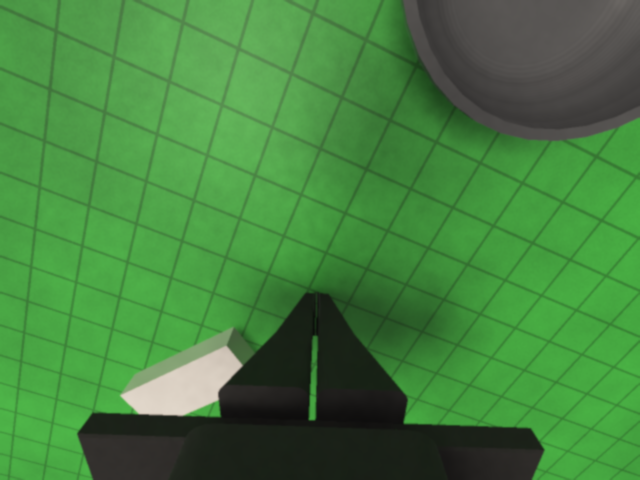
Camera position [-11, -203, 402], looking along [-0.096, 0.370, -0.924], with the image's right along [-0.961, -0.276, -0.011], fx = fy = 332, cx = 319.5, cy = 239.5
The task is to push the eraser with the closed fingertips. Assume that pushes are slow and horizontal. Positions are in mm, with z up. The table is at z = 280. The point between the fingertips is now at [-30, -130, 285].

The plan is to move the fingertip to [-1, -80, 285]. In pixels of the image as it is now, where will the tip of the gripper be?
[227, 374]

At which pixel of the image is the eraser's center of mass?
[193, 378]

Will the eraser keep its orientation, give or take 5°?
No.
